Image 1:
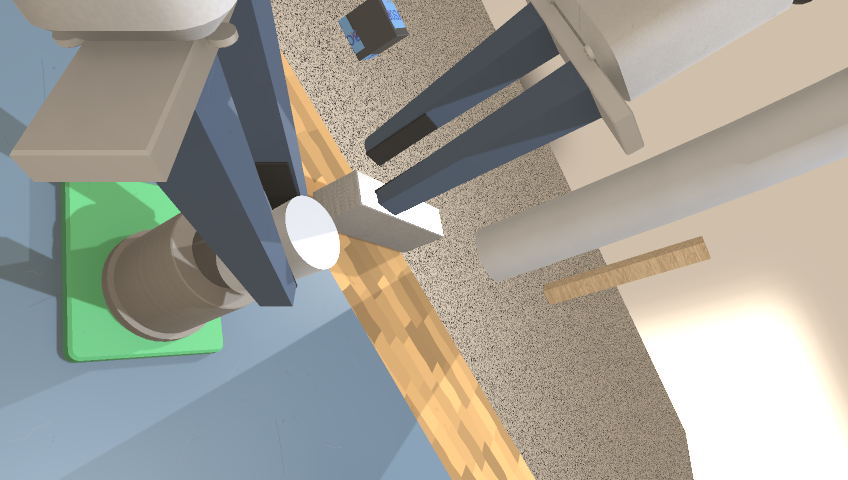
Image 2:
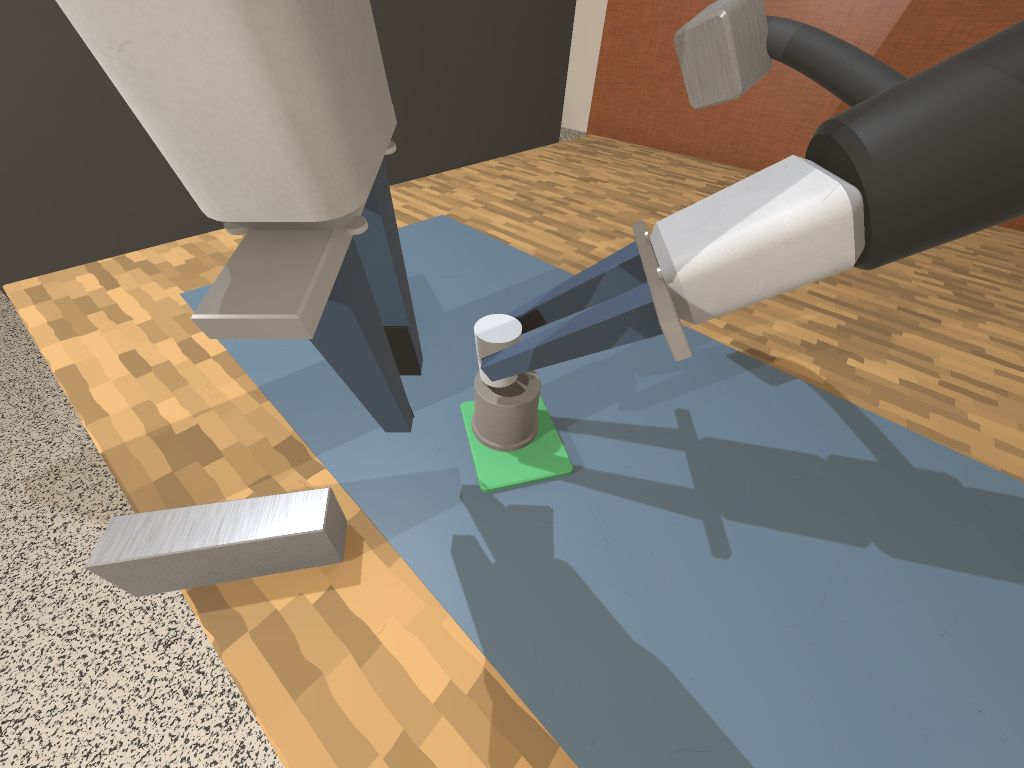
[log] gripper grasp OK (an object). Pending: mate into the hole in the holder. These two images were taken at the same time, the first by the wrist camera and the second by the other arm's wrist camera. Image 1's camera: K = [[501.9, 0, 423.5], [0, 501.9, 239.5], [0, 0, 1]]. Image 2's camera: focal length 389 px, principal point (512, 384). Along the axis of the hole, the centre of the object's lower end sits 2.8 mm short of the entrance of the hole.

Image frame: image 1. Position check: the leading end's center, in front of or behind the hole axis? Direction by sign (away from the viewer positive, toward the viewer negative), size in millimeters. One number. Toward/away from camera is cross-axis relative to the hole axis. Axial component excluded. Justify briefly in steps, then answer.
Image 1: leading end at (242, 264), hole at (225, 254)
Image 2: leading end at (499, 374), hole at (508, 381)
Let g be the gap along the axis, d the offset away from image 1's camera, and s the offset downward in image 1
s ≈ 5.6 mm
In image 1 it looks 3.1 mm out along the axis: 0.66 g + 0.75 d - 0.02 s = 3.1
In image 2 it looks 3.9 mm out along the axis: 0.73 g - 0.48 d + 0.48 s = 3.9
Solving: g = 2.8 mm, d = 1.8 mm
So: 1.8

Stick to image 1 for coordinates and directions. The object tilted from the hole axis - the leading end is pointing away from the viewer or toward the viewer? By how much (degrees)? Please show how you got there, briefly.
If it were straight, the object would be seen about 43° from end-on
It's seen about 46° from end-on
Its back end leans 46 - 43 = 3° away from the viewer, so its leading end points toward the viewer
So: 3 deg toward

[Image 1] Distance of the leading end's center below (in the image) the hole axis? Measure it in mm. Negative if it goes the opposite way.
5.6
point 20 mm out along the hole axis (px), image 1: (265, 233)
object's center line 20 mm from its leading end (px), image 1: (286, 244)
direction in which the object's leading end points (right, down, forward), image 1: [-0.84, 0.33, 0.42]
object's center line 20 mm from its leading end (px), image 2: (498, 346)
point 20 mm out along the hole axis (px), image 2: (509, 353)
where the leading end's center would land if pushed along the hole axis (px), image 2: (498, 377)
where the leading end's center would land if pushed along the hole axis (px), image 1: (237, 267)

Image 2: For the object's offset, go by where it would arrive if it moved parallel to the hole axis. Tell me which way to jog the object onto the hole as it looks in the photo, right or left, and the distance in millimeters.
Right, 5.2 millimeters
